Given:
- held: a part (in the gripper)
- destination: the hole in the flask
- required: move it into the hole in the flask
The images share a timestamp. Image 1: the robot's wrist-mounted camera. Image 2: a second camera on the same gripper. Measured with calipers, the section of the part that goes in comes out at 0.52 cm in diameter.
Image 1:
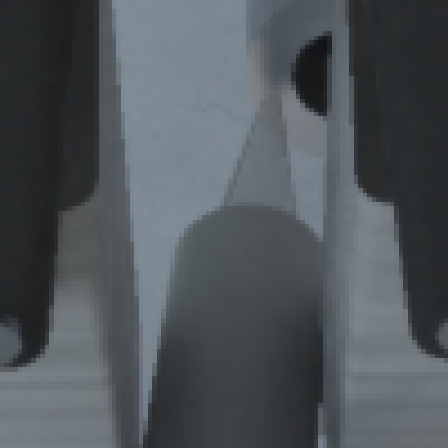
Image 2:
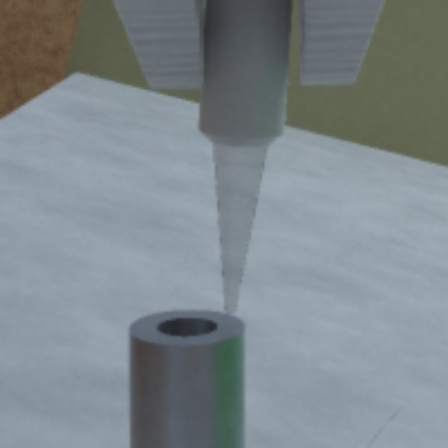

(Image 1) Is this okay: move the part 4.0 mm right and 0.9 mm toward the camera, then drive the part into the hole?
No. Swing the part's rear end 4° right, pivoting on its tip. Then make that move, and guide it straight in.
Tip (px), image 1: [271, 102]
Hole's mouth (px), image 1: [343, 76]
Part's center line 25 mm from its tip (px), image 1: [240, 359]
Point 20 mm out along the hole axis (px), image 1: [353, 273]
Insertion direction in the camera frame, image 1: [-0.03, -0.58, 0.81]
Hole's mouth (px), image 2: [187, 326]
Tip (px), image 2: [230, 311]
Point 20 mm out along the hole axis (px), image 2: [186, 113]
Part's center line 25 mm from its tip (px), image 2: [246, 47]
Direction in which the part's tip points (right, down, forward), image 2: [-0.06, 1.00, 0.06]
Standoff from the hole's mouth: 1.1 mm
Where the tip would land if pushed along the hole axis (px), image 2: [230, 323]
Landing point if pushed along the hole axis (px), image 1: [271, 92]

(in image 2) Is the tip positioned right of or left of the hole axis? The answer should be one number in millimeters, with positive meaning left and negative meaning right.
-4.0

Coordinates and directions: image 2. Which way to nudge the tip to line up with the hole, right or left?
Left
